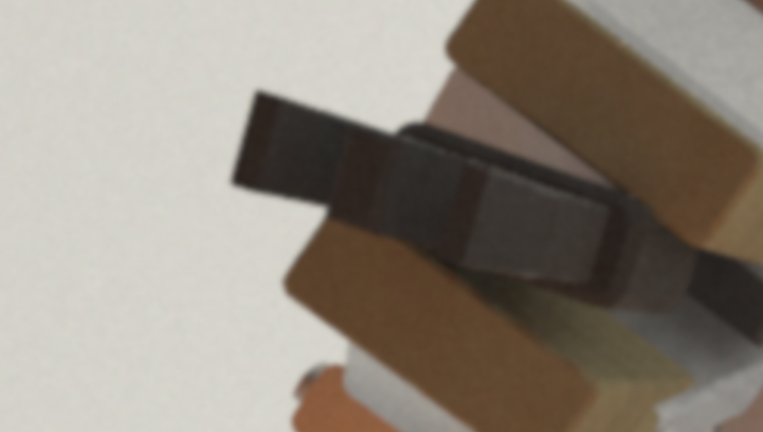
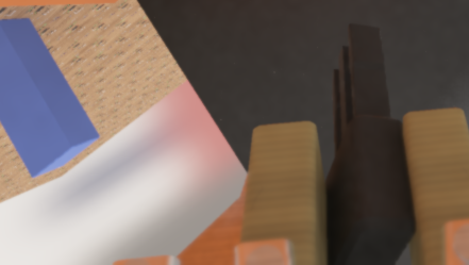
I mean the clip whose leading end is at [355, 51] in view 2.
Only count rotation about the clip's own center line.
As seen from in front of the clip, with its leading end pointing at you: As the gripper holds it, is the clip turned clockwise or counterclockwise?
Counterclockwise
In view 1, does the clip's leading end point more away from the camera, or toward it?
Toward
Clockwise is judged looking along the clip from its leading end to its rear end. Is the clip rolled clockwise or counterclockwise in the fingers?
Counterclockwise
